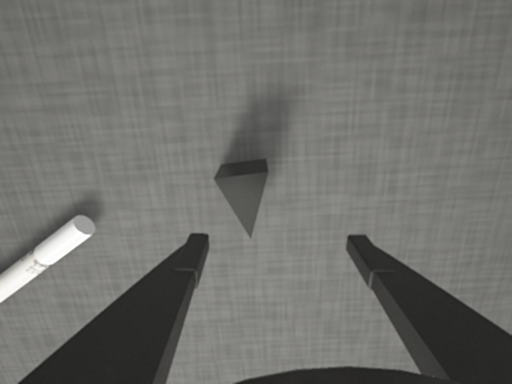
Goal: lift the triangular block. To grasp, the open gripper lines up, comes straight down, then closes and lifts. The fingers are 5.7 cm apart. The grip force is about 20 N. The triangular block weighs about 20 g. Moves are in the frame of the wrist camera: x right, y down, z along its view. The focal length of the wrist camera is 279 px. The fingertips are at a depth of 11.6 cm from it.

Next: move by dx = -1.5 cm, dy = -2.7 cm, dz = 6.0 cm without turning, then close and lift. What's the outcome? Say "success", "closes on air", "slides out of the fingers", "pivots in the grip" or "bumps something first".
success

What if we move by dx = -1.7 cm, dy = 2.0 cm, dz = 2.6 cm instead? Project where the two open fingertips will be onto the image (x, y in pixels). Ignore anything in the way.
(184, 272) and (297, 272)

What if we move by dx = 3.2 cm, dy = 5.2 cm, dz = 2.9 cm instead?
(279, 331) and (389, 332)

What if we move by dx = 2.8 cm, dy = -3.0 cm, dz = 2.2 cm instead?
(273, 172) and (388, 173)
